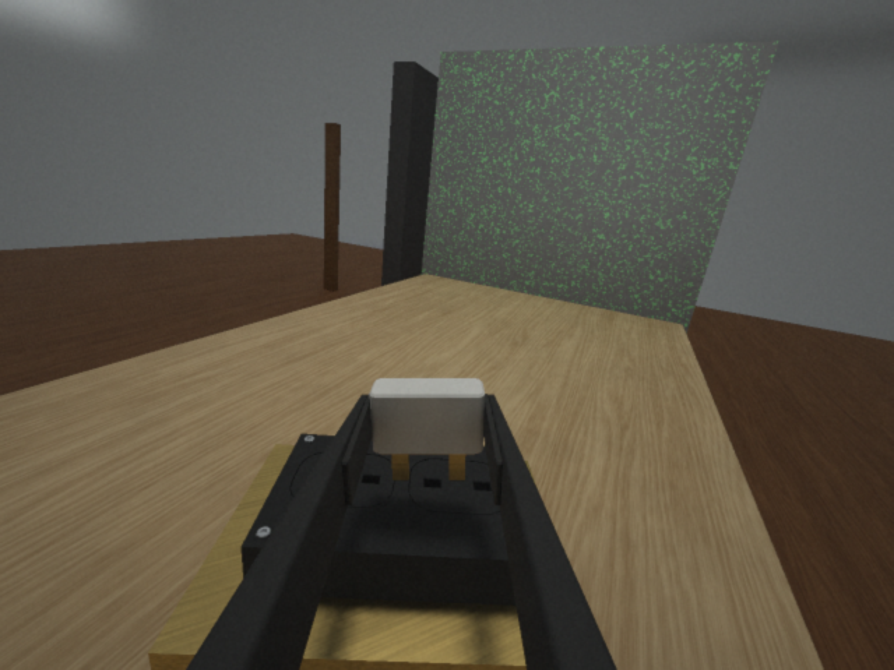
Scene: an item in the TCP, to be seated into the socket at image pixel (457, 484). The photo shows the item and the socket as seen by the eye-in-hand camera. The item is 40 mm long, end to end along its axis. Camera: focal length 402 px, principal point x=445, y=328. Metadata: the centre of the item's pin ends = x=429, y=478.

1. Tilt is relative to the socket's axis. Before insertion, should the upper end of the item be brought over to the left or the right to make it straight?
right
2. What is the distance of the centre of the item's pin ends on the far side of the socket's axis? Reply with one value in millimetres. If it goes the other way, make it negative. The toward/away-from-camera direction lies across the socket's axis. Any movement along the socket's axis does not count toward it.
-14.4
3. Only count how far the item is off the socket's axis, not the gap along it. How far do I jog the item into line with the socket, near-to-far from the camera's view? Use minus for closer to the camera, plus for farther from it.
+14.4 mm
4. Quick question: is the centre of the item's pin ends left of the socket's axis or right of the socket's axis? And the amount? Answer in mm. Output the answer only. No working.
12.1 mm left
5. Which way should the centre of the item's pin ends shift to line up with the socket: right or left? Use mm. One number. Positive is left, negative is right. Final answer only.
-12.1
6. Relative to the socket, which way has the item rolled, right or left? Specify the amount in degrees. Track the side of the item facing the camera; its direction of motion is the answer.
2 degrees left
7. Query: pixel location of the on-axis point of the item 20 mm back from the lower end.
x=428, y=434
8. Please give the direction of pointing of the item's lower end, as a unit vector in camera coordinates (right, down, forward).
[0.00, 0.95, 0.31]
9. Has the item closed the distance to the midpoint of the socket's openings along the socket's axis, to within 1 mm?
no
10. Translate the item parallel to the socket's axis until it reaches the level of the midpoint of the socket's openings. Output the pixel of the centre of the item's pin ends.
x=426, y=504
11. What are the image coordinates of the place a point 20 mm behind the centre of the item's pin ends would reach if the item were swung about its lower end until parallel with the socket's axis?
x=433, y=434
